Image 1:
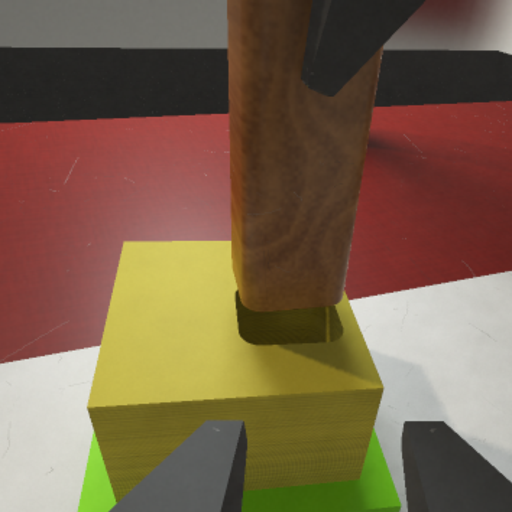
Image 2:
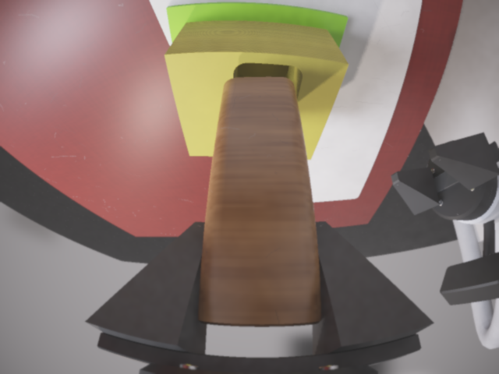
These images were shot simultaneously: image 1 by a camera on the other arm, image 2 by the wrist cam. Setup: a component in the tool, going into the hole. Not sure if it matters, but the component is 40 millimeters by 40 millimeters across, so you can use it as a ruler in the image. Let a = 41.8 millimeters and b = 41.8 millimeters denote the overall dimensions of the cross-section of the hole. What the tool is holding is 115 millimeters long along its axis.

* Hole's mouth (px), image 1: (287, 311)
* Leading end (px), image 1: (285, 281)
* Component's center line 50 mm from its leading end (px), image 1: (293, 156)
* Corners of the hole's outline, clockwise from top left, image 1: (233, 284), (326, 282), (348, 341), (240, 346)
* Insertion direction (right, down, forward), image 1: [-0.08, 0.76, 0.65]
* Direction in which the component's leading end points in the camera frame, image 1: [-0.08, 0.76, 0.65]
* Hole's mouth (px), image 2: (266, 91)
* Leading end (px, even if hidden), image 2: (259, 103)
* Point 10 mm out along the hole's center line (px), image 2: (266, 101)
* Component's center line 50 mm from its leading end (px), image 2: (260, 173)
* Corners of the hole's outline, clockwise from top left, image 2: (232, 62), (305, 67), (293, 117), (233, 114)
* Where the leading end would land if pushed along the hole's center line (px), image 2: (259, 92)
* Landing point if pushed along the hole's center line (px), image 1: (284, 304)
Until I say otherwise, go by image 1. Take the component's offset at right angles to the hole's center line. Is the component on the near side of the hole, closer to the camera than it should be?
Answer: No
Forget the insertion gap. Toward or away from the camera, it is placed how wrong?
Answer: Too far away from the camera
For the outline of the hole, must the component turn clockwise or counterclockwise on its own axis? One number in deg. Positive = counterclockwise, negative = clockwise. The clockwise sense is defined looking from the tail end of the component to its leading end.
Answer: -5
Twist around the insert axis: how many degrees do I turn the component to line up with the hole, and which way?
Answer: 5°, clockwise
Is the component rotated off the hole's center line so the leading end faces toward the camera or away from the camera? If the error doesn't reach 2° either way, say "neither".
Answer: neither
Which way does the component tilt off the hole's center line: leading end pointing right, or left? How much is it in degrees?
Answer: 0°
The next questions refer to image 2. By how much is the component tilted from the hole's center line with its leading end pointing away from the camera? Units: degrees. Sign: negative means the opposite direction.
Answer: 0
